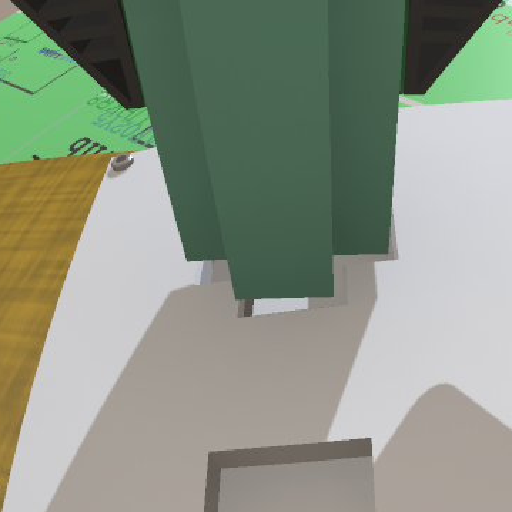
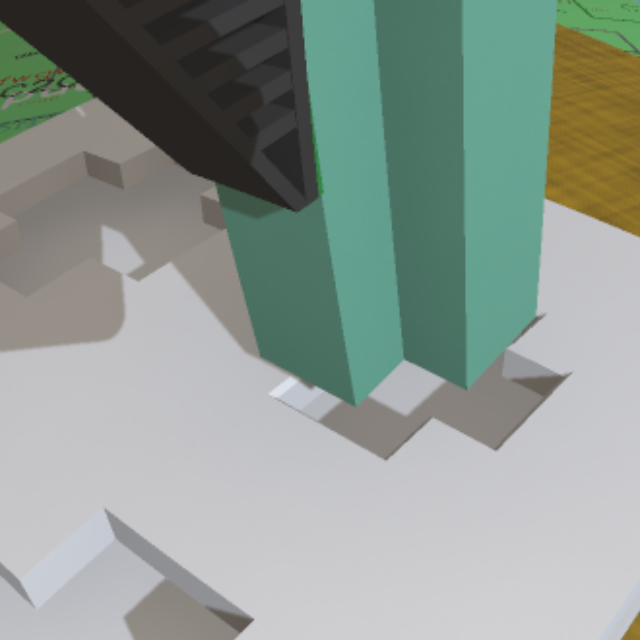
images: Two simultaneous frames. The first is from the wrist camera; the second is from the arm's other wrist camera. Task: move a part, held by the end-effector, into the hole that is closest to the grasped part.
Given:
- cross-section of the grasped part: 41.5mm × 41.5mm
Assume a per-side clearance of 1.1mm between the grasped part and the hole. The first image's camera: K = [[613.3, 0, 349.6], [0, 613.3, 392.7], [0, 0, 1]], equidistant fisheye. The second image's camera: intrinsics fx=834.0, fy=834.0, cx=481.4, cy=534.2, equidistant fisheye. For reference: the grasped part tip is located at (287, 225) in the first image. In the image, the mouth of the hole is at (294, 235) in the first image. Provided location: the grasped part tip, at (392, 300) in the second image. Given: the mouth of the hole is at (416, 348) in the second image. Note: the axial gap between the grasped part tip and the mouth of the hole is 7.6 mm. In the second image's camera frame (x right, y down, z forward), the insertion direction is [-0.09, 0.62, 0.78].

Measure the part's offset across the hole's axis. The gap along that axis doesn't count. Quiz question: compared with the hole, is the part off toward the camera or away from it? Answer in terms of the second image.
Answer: Away from it
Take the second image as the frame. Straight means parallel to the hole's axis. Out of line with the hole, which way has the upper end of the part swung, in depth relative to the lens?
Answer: Toward the lens
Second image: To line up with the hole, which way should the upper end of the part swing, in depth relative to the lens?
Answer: Away from the lens
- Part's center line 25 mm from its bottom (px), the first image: (279, 128)
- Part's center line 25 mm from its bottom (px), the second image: (380, 168)
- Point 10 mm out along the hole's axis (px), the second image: (419, 298)
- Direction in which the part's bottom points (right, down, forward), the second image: [0.00, 0.53, 0.85]
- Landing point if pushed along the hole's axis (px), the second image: (391, 337)
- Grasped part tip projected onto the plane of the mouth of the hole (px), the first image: (294, 250)
